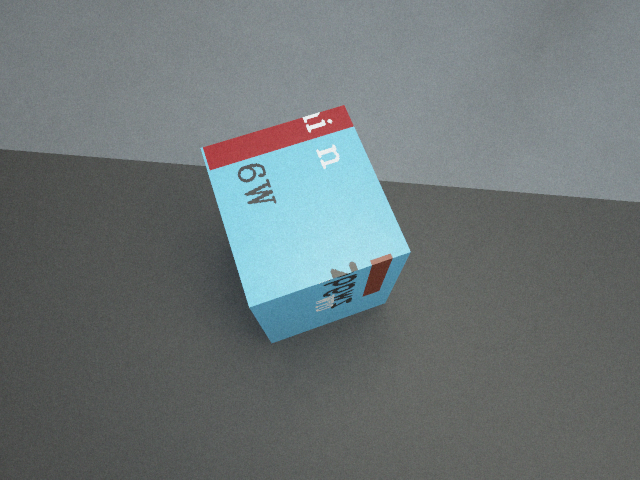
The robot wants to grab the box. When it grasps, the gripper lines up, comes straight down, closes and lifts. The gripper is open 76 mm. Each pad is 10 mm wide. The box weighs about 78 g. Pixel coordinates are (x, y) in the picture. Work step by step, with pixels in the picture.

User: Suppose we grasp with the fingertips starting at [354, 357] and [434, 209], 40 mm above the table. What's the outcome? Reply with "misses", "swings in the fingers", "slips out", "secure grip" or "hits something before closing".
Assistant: Way in: clear.
The fingers overlap it by 36 mm from their tips.
They meet a corner or a slope.
That's too steep for friction to hold.
Answer: slips out
